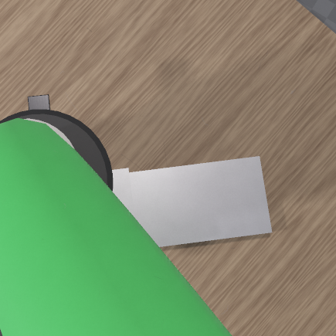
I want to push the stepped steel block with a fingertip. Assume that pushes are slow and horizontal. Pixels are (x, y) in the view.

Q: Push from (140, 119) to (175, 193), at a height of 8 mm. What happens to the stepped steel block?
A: It slides, and turns clockwise by about 25° (seen from above).
